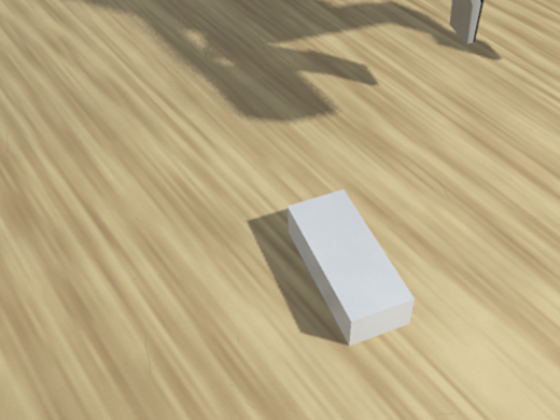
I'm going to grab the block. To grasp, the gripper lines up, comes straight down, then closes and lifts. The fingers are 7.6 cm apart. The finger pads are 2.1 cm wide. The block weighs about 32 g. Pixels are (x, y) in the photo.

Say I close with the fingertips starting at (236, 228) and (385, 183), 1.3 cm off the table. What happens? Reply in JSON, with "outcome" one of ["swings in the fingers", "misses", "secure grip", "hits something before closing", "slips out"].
{"outcome": "secure grip"}
